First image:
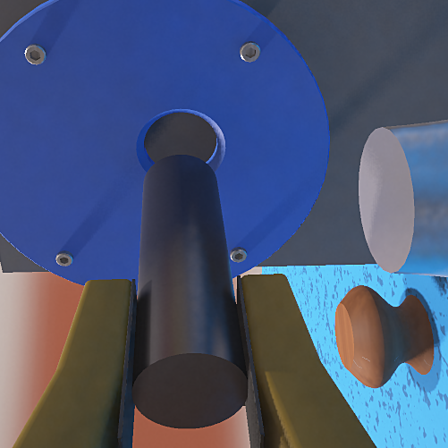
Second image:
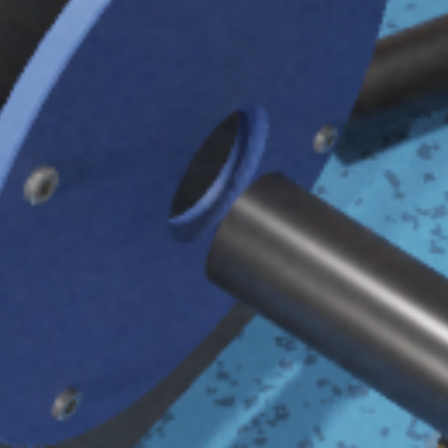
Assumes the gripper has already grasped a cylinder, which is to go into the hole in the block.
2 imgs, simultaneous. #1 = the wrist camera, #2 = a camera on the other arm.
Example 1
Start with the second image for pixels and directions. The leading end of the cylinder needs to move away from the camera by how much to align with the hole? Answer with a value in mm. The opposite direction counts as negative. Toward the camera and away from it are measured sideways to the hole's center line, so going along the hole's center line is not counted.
3

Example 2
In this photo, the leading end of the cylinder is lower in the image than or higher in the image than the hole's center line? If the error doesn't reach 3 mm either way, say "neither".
Lower

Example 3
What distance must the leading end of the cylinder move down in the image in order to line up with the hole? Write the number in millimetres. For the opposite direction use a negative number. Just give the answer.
-4

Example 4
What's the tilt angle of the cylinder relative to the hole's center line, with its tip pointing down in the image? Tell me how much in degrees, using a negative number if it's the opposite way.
-0.3

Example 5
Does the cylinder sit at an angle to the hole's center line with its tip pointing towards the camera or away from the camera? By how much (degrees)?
0.5° towards

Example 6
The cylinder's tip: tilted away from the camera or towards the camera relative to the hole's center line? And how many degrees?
0.5° towards
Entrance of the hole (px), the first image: (180, 148)
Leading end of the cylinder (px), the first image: (180, 186)
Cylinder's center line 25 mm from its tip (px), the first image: (183, 255)
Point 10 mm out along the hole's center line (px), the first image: (181, 170)
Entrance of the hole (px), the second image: (219, 174)
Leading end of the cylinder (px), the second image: (245, 227)
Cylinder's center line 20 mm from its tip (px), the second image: (360, 301)
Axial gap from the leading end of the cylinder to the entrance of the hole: 9 mm
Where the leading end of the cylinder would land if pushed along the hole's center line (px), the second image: (196, 196)
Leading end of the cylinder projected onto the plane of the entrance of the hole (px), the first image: (179, 166)
